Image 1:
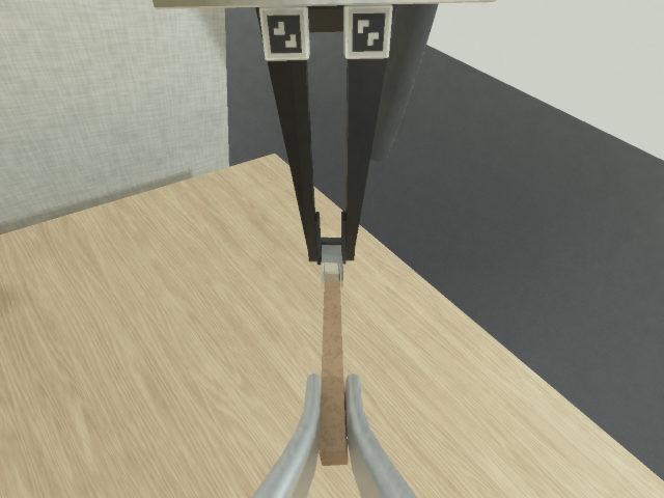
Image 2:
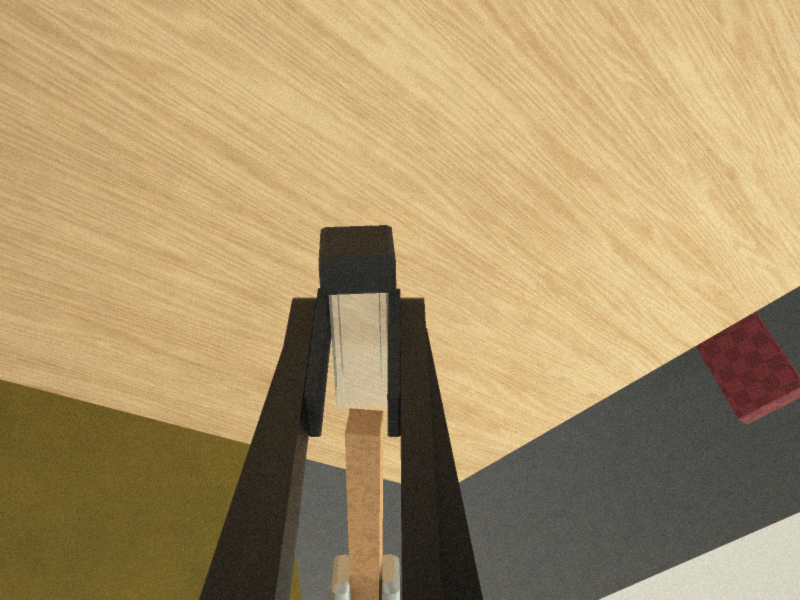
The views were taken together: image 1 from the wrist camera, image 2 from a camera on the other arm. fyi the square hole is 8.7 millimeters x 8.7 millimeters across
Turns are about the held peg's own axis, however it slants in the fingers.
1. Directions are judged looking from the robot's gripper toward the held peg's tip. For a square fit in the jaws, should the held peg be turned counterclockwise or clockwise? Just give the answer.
clockwise
